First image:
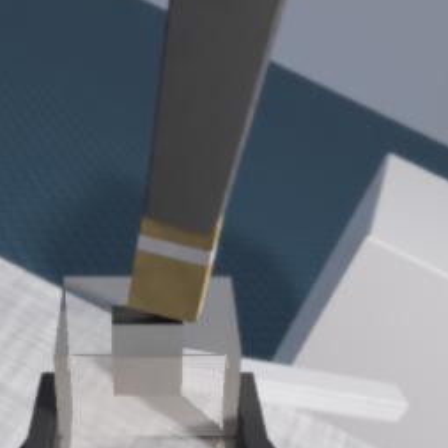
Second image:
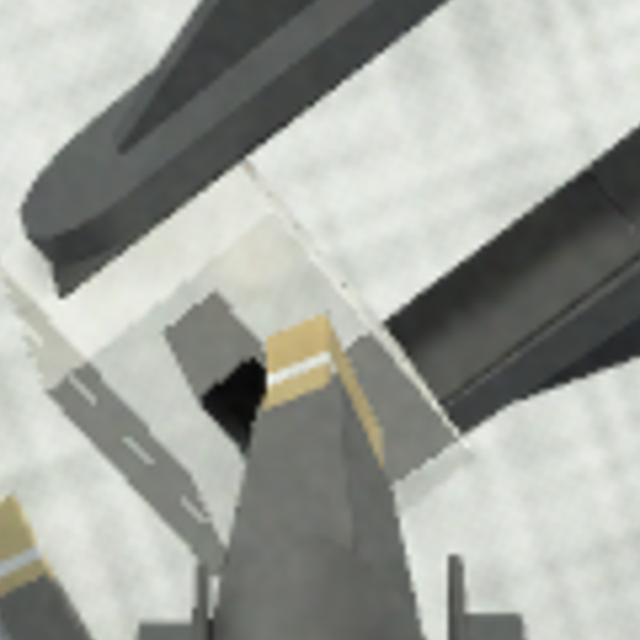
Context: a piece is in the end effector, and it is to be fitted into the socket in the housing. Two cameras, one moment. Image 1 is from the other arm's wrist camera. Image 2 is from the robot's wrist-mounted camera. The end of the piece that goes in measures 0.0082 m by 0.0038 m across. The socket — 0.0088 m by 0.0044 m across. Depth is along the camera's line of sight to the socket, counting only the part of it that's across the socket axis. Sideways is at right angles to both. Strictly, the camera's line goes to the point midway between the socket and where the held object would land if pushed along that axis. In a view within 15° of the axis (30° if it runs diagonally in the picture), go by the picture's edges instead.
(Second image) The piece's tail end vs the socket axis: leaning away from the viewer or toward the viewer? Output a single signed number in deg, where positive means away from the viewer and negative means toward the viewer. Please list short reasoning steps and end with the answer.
Tip at [324, 382]
30 mm back along its center line: [329, 593]
If it were straight, that would be at [464, 613]
The difference has a component of 76.2 px toward the viewer
At about 17.11 px/mm, that's 76.2 / 17.11 = 4.5 mm
Its tail end leans asin(4.5 / 30) = 9° that way, so its tip points away from the viewer
=> -9
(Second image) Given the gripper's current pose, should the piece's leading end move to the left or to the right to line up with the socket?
Left
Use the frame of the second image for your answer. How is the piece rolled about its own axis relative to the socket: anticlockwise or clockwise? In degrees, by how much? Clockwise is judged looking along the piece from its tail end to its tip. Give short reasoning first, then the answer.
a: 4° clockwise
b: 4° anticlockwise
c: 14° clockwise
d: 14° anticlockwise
Across its tip, its midline runs from [296, 393] to [352, 371]
Matched to the socket, that would run from [300, 399] to [348, 365]
So it's rolled about 14° clockwise
=> c
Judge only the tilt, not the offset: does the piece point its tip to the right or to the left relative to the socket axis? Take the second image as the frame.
Right
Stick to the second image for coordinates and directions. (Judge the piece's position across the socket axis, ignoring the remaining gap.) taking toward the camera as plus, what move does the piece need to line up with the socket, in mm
-2.7 mm
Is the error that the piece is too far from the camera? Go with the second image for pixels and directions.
No
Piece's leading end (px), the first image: [164, 309]
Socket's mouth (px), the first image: [147, 315]
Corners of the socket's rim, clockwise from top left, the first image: [112, 305], [182, 305], [183, 325], [111, 325]
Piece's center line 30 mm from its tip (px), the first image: [219, 42]
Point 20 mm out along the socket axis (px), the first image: [147, 164]
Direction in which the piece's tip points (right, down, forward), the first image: [-0.18, 0.86, 0.48]
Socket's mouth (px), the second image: [266, 426]
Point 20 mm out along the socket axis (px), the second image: [344, 571]
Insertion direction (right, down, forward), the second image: [-0.24, -0.44, 0.86]
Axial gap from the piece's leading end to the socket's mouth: 4.1 mm
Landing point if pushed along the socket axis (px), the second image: [308, 356]
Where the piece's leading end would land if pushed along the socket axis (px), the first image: [163, 337]
